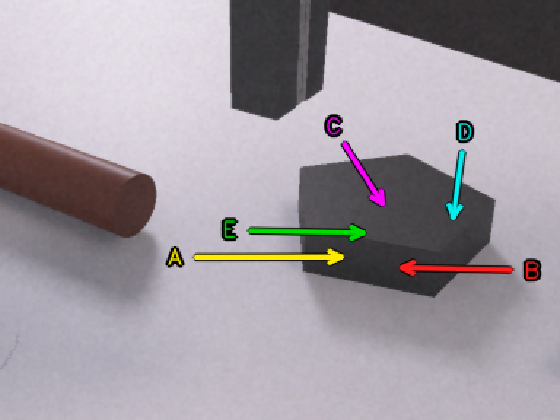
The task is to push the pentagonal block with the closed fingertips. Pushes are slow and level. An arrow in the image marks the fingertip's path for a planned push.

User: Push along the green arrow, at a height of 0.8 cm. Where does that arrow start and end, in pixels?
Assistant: From (250, 230) to (363, 232)

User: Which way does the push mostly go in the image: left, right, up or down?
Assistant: right

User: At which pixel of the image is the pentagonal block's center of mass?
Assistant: (387, 218)

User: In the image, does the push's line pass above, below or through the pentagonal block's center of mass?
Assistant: Below it

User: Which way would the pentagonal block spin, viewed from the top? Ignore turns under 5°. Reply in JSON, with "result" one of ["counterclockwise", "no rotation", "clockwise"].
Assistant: {"result": "counterclockwise"}
